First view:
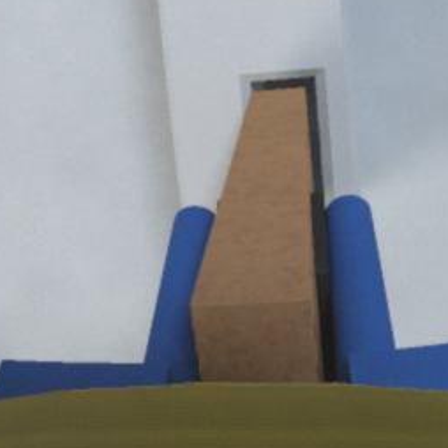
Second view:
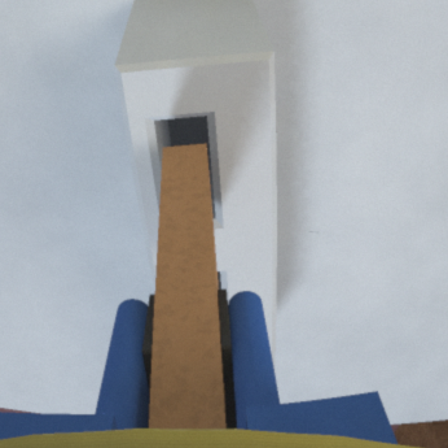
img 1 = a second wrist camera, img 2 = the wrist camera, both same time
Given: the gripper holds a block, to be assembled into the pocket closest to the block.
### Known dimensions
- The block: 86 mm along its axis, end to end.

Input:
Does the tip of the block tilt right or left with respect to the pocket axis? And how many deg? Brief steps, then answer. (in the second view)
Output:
Tip at (190, 195)
50 mm back along its center line: (193, 353)
If it were straight, that would be at (193, 353)
The difference has a component of 0.4 px right
At about 5.43 px/mm, that's 0.4 / 5.43 = 0.1 mm
Its back end leans asin(0.1 / 50) = 0° that way
Final answer: 0°

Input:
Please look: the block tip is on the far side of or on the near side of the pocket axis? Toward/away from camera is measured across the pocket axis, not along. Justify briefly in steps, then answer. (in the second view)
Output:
The second view: tip at (190, 195), pocket at (186, 176)
The first view: tip at (284, 162), pocket at (289, 158)
Let g be the gap along the axis, d the offset away from the second view's camera, and s the offset to the right in the second view
s ≈ 0.9 mm
In the second view it looks 4.8 mm out along the axis: 0.56 g + 0.83 d = 4.8
In the first view it looks 1.0 mm out along the axis: 0.3 g - 0.95 d + 0.03 s = 1.0
Solving: g = 6.9 mm, d = 1.1 mm
Final answer: Far side

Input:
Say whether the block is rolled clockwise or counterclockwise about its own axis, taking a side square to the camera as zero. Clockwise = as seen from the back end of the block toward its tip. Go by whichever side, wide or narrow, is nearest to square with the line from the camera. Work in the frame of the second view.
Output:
Counterclockwise

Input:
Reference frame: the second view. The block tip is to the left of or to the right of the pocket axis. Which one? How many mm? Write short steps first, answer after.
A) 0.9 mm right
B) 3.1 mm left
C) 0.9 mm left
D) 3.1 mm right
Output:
Tip at (190, 195), pocket at (186, 176)
Gap along the axis ≈ 7.0 mm
Pushed straight in, it lands at (190, 180)
Its miss has a component of 3.4 px right
Scale that way ≈ 3.8 px/mm
Offset = 3.4 / 3.8 = 0.9 mm
Final answer: A

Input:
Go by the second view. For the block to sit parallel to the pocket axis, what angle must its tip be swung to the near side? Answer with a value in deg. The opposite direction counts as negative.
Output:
0

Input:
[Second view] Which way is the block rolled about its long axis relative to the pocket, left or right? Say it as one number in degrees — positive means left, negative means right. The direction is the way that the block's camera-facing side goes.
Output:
0
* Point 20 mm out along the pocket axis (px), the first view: (288, 191)
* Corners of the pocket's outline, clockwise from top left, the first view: (249, 83), (315, 78), (327, 228), (264, 232)
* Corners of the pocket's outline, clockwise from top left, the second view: (153, 124), (207, 119), (216, 223), (168, 227)
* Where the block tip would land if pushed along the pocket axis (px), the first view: (285, 152)

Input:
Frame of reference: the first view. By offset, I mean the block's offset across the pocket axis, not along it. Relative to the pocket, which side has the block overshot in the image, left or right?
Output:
Left

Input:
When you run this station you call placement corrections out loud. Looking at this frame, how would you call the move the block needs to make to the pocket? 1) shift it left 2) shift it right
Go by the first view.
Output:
2
